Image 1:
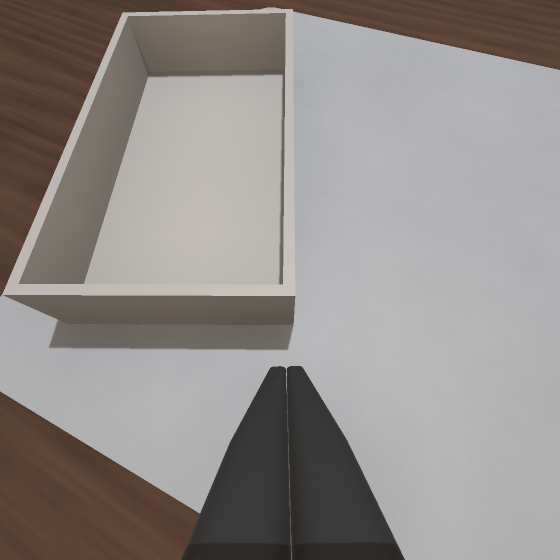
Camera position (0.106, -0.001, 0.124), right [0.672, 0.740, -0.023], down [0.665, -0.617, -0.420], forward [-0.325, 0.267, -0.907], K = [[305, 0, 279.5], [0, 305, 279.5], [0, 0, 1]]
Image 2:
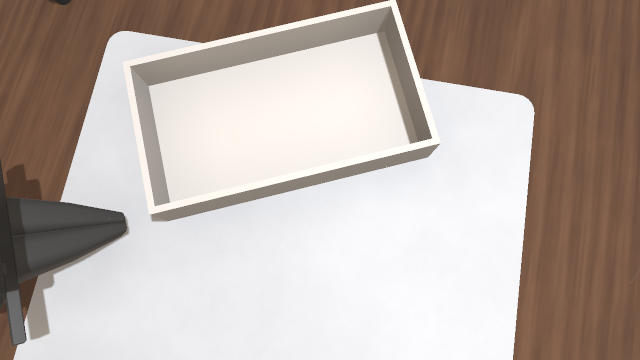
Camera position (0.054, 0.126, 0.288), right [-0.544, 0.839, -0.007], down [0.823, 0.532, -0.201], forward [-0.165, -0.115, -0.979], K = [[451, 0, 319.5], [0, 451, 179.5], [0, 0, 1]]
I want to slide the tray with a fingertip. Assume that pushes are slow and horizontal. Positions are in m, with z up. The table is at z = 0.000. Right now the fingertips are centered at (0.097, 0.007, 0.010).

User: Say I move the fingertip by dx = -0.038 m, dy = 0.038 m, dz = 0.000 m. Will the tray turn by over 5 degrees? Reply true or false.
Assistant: true

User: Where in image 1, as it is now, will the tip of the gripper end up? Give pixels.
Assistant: (292, 251)

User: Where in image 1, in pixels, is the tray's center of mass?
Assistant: (198, 154)

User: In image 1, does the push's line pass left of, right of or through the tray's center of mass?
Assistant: Right of it

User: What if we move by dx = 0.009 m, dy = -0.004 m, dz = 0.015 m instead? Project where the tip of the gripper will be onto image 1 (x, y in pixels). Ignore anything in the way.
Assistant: (297, 410)

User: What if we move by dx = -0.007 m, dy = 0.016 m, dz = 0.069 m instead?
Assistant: (324, 243)
